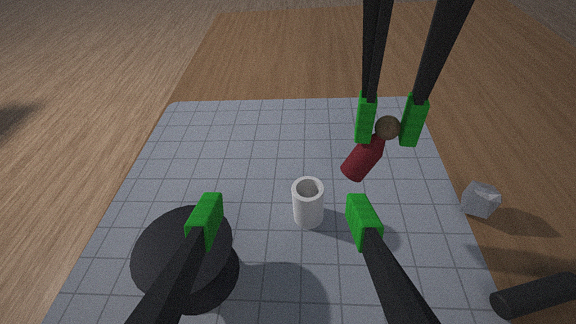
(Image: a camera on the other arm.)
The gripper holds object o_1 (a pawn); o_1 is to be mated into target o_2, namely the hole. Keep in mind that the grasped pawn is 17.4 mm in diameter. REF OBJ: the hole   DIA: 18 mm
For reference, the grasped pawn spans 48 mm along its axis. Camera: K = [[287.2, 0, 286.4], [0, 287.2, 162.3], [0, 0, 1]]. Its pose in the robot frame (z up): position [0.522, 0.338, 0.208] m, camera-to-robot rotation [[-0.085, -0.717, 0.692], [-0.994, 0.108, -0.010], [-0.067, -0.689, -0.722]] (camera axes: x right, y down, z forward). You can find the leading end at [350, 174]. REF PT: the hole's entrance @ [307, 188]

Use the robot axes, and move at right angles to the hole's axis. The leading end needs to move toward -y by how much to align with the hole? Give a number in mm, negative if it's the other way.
-29

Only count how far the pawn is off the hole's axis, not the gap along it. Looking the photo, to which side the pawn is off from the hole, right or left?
Right

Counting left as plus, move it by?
30 mm

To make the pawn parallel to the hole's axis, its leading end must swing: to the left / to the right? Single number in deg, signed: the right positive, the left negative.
30

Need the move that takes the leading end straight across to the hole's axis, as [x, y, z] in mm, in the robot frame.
[6.8, 28.8, 0.0]

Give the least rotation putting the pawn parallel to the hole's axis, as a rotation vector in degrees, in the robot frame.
[-33, -10, 0]

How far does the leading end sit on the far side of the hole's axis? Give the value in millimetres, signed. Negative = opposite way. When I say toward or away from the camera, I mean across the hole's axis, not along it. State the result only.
0

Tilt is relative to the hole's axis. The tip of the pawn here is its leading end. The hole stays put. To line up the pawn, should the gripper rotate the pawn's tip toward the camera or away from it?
Rotate the tip 19° away from the camera.

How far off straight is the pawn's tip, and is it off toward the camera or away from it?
19°, toward the camera

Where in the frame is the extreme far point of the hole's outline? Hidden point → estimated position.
[308, 178]

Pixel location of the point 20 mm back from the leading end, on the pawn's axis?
[368, 152]

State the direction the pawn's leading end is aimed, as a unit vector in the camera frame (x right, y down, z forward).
[-0.47, 0.74, 0.48]

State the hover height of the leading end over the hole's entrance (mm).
19

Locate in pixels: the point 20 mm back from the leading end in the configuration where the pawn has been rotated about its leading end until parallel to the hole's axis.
[353, 153]

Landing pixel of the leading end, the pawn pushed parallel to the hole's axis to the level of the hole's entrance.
[348, 191]
